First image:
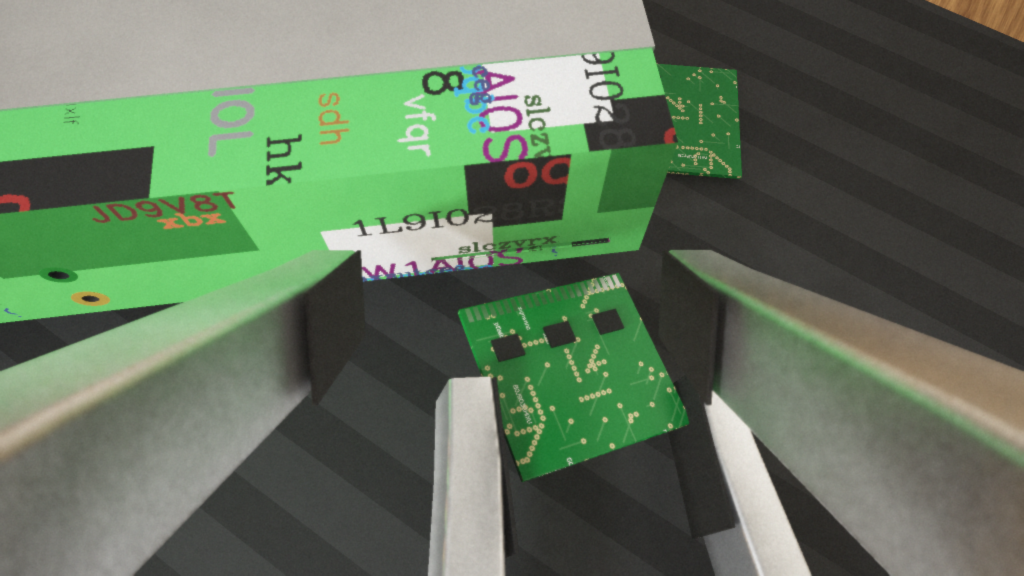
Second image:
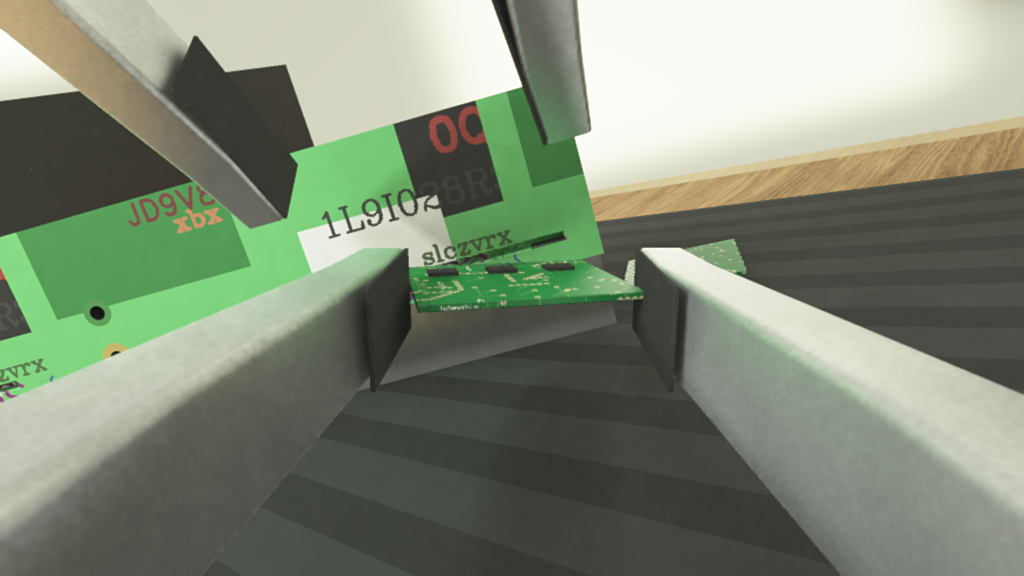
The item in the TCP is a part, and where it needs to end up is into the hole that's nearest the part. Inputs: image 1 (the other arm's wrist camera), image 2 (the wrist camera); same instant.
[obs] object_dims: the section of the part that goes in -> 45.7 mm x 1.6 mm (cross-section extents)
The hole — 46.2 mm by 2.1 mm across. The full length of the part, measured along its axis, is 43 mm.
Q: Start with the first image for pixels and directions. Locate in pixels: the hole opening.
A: x=521, y=250

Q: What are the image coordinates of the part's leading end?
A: x=541, y=291

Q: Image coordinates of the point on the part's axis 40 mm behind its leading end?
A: x=605, y=439

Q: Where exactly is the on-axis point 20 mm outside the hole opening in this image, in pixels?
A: x=532, y=321

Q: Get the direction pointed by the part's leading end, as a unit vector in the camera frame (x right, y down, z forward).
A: [-0.36, -0.85, 0.38]

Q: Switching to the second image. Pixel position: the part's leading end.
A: x=494, y=266

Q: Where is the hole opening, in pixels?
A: x=483, y=257

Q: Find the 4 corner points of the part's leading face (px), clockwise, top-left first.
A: x=406, y=267, x=578, y=259, x=578, y=265, x=406, y=273

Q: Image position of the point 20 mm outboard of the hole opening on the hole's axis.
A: x=478, y=274

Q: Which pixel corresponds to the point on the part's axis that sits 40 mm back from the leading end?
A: x=533, y=298

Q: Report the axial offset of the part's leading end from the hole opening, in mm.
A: 12.0 mm

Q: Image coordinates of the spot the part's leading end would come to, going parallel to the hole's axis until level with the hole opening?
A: x=496, y=256

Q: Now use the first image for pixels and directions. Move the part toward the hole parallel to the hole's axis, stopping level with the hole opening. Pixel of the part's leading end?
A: x=535, y=249

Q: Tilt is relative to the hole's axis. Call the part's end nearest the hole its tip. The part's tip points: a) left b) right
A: a

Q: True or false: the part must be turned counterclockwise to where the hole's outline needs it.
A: True

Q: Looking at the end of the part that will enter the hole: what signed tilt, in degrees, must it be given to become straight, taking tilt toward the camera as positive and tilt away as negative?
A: -2°

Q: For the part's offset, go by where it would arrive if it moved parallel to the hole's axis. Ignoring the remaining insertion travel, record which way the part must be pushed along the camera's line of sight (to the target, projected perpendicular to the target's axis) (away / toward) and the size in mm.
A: Toward, 1.2 mm

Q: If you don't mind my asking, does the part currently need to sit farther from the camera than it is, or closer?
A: closer
